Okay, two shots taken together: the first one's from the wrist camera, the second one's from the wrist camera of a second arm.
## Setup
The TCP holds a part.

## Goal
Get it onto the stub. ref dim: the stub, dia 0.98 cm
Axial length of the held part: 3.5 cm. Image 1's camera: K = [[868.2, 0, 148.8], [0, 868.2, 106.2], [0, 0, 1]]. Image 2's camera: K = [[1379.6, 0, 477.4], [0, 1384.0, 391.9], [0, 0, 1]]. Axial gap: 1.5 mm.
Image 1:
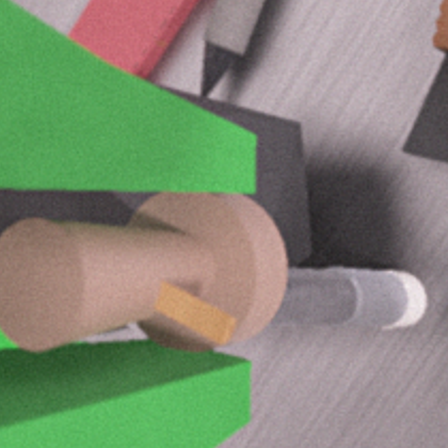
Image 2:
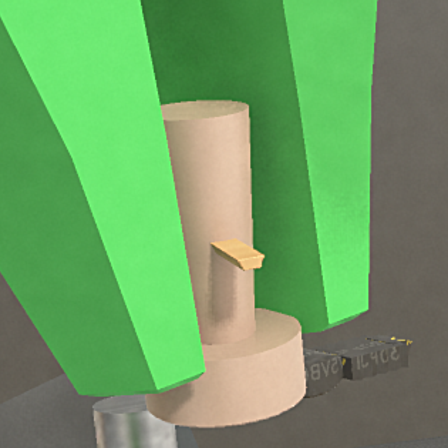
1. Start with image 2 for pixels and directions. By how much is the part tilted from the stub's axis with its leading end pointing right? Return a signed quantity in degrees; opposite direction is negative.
1
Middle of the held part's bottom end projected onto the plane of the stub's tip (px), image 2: (228,409)
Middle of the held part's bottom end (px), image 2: (227,397)
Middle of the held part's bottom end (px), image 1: (218,265)
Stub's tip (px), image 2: (132,402)
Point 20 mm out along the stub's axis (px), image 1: (34,291)
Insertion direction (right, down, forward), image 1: [0.62, 0.18, 0.76]
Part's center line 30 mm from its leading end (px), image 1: (66,280)

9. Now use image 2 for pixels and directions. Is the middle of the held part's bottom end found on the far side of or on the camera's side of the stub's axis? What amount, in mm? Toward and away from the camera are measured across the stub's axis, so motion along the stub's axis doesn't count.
Camera's side, 8.3 mm
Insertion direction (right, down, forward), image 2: [0.05, 0.96, 0.26]
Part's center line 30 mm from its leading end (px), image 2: (199,153)
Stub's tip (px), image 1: (140,293)
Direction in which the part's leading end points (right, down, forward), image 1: [0.56, 0.10, 0.82]
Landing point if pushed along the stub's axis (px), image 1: (224,266)
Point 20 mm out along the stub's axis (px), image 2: (113,245)

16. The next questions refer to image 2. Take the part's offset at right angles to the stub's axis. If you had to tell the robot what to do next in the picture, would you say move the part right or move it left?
I'd say move it left.

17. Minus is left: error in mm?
11.5 mm

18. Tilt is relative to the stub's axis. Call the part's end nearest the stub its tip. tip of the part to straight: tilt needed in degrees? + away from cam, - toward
-7°

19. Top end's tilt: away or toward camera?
toward

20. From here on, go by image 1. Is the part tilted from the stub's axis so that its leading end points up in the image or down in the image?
Up
